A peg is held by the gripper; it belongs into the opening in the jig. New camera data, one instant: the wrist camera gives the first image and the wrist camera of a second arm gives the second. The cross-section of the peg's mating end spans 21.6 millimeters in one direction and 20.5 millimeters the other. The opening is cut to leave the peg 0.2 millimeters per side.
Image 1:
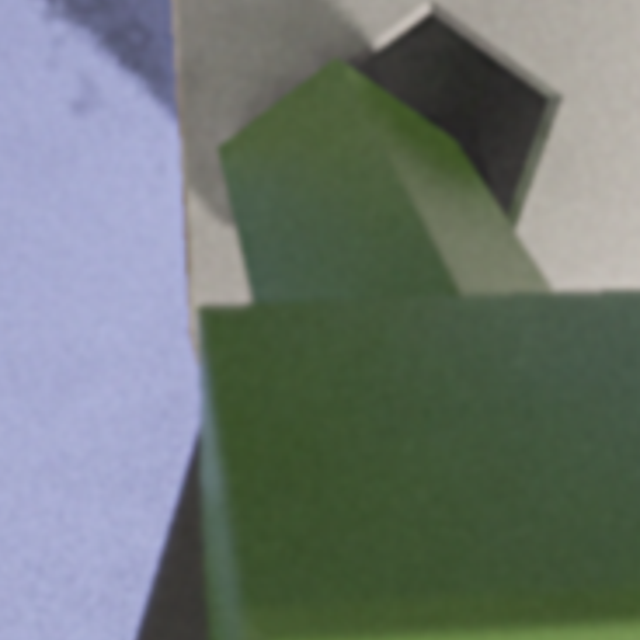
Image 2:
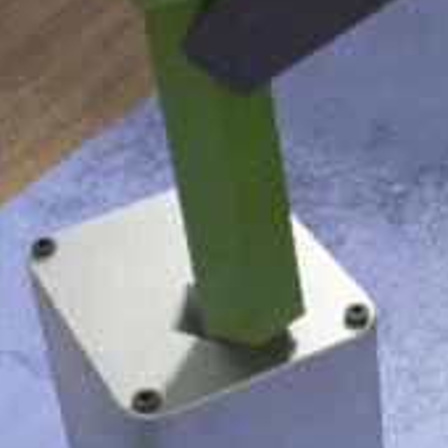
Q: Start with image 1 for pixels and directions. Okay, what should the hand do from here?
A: Swing the peg's rear end 7 deg left, pivoting on its tip. Move the peg 8.6 mm right and 3.0 mm up in the image. Then slide it straight in.
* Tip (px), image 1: (336, 181)
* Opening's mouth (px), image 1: (429, 140)
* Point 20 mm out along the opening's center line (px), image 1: (437, 200)
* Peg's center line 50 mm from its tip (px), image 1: (418, 376)
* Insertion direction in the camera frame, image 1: [0.00, -0.41, 0.91]
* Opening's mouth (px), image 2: (224, 308)
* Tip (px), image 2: (253, 314)
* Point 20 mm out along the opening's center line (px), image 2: (214, 235)
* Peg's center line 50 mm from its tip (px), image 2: (216, 103)
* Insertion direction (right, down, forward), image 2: [0.07, 0.81, 0.58]
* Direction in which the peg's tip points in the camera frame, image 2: [0.12, 0.86, 0.49]
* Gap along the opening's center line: 3.1 mm
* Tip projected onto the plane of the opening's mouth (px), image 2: (254, 325)
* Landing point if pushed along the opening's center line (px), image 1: (337, 172)
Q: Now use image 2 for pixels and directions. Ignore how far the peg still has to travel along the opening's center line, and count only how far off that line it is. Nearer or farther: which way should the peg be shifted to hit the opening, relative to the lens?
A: Farther
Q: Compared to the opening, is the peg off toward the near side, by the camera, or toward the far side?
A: Toward the near side, 6.9 mm.
